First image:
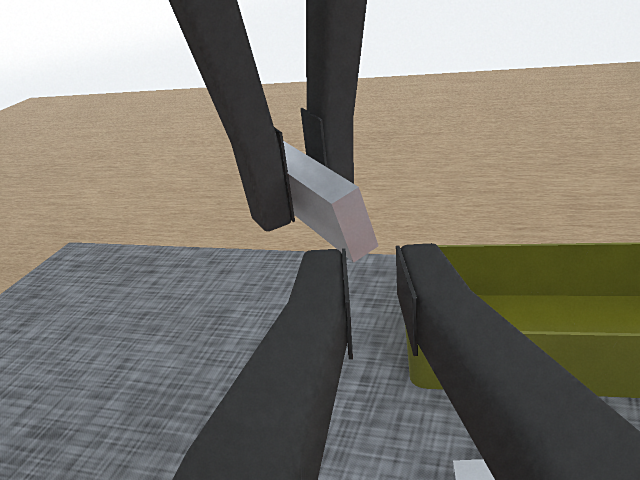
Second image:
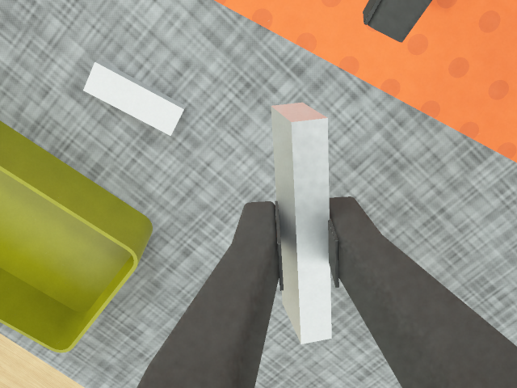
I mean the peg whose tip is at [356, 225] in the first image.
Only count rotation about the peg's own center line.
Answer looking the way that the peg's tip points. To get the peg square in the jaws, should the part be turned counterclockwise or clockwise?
Counterclockwise
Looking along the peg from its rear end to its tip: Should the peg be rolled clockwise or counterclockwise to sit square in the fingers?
Counterclockwise
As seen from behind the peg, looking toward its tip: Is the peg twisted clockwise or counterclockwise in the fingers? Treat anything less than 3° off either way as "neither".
Clockwise
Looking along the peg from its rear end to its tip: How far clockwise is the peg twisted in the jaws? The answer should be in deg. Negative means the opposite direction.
12.3
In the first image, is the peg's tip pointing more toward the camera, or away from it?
Toward
